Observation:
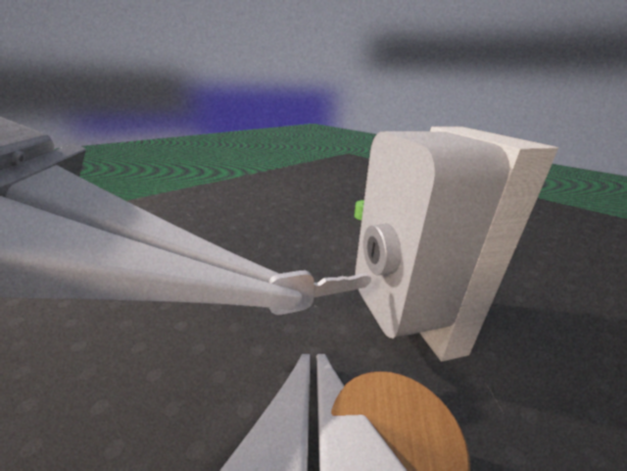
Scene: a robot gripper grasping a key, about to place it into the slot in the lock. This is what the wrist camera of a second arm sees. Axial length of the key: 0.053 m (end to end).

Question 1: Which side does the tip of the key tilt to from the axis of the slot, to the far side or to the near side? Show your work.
If it were straight, the key would be seen about 66° from end-on
It's seen about 63° from end-on
Its back end leans 66 - 63 = 3° to the near side, so its tip points to the far side
Answer: Far side
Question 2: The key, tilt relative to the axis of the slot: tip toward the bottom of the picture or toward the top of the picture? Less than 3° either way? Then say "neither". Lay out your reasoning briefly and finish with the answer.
Tip at [370, 278]
30 mm back along its center line: [316, 288]
If it were straight, that would be at [315, 286]
The difference has a component of 1.9 px toward the bottom of the picture
At about 2.05 px/mm, that's 1.9 / 2.05 = 0.9 mm
Its back end leans asin(0.9 / 30) = 2° that way, so its tip points toward the top of the picture
Answer: neither
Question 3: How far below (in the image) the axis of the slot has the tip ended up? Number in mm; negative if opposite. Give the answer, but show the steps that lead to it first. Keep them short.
Tip at [370, 278], slot at [373, 250]
Gap along the axis ≈ 1.9 mm
Pushed straight in, it lands at [373, 278]
Its miss has a component of 27.9 px toward the bottom of the picture
Scale that way ≈ 1.94 px/mm
Offset = 27.9 / 1.94 = 14.4 mm
Answer: +14.4
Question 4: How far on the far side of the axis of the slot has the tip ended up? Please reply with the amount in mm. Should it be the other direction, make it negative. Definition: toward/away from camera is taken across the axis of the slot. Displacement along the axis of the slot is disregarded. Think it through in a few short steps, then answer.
Tip at [370, 278], slot at [373, 250]
Gap along the axis ≈ 1.9 mm
Pushed straight in, it lands at [373, 278]
Its miss has a component of 3.7 px to the far side
Scale that way ≈ 0.82 px/mm
Offset = 3.7 / 0.82 = 4.5 mm
Answer: +4.5
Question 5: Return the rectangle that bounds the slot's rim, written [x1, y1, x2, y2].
[371, 241, 375, 259]
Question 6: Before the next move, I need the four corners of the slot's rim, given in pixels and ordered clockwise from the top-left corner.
[373, 241], [375, 243], [373, 259], [371, 256]
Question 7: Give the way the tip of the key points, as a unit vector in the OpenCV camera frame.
[0.95, -0.12, 0.29]
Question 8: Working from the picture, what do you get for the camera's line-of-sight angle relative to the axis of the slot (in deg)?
65
